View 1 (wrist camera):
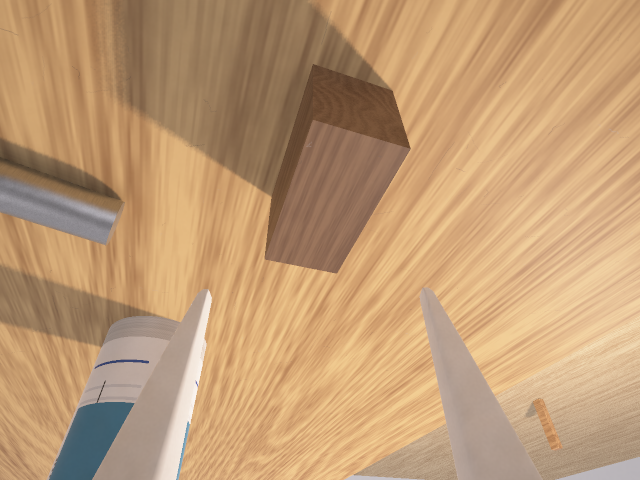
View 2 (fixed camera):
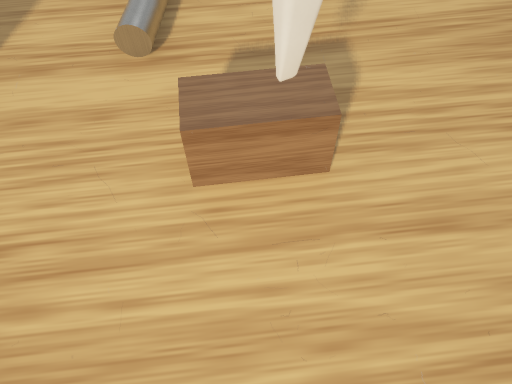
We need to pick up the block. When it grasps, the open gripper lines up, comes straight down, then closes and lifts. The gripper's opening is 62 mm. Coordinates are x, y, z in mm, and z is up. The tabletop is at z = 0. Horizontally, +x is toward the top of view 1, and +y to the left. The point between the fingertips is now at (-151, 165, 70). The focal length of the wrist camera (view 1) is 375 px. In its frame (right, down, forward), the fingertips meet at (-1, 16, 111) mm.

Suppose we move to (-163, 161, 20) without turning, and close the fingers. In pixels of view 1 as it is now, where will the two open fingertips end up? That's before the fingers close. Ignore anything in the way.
(250, 209) and (402, 208)

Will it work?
Yes.

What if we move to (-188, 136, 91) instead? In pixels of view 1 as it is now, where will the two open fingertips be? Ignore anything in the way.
(310, 411) and (497, 408)

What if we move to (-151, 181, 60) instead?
(163, 268) and (362, 267)
